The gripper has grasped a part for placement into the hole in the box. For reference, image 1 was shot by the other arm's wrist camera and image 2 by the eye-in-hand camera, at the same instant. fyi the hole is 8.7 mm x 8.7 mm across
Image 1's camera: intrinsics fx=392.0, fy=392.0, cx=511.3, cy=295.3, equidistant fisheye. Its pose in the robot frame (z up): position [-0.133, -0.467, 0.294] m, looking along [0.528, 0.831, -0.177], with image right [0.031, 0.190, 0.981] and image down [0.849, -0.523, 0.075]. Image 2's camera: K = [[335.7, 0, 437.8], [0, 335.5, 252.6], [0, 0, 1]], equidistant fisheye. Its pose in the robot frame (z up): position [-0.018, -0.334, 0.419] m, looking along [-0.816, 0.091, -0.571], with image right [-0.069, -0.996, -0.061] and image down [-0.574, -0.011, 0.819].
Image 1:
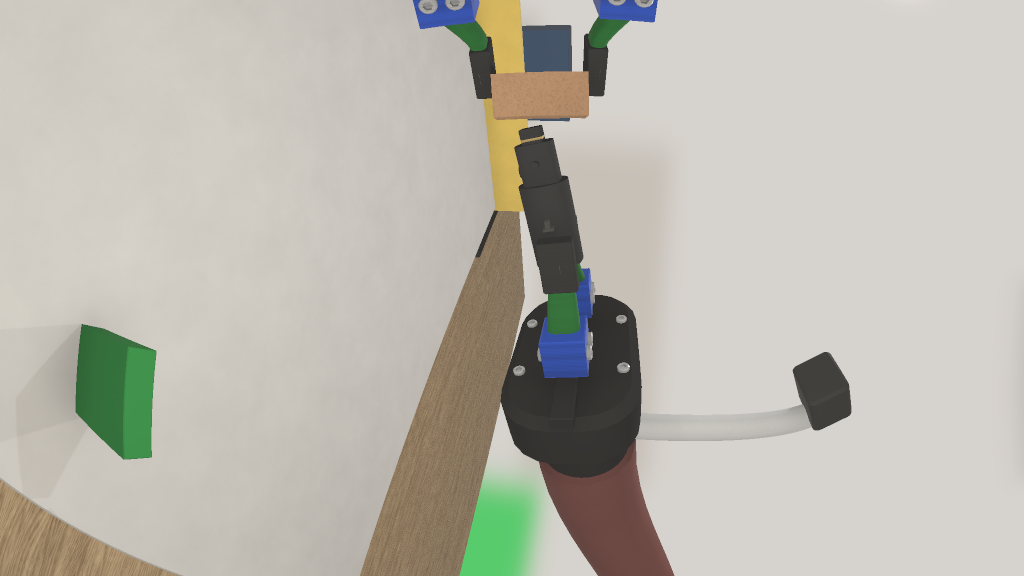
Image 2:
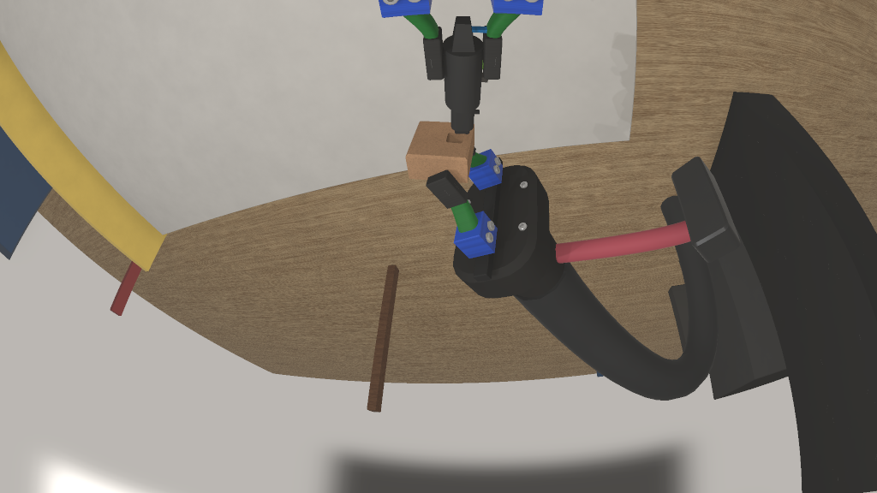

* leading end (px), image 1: [530, 127]
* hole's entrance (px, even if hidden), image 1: [539, 116]
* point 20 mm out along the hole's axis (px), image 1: [541, 170]
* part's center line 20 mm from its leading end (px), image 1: [543, 181]
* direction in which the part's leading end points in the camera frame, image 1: [-0.24, -0.86, -0.45]
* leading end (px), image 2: [462, 129]
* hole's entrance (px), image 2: [455, 137]
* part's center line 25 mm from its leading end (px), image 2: [462, 92]
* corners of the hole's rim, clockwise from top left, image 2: [448, 132], [464, 133], [462, 143], [445, 142]
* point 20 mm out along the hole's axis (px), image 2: [453, 104]
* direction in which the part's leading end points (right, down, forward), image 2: [0.04, 0.38, 0.92]
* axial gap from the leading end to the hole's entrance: 3.6 mm
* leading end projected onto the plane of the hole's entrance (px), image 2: [462, 134]
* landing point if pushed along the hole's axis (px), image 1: [529, 117]
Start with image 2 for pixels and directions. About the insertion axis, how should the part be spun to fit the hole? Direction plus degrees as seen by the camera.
CW 8.1°
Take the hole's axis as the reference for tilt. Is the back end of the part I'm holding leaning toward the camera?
Yes.
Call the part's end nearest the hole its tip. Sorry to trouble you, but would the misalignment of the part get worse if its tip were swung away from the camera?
Yes
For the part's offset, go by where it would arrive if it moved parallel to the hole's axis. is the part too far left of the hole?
no
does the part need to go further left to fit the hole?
yes
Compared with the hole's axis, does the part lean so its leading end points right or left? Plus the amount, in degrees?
left, 1.6°
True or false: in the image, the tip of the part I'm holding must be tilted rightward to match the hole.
True
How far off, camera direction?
2.7 mm too far from the camera.
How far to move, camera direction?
2.7 mm toward the camera.
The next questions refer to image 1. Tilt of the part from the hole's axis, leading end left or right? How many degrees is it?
left, 11.0°
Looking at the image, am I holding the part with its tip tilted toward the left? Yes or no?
Yes
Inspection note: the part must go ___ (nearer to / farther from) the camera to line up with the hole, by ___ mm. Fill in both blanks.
Farther from, 3.1 mm
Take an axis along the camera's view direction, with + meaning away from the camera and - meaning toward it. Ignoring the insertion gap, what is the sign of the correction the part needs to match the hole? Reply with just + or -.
+
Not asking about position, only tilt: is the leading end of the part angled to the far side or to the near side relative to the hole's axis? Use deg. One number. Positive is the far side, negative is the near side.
3.7
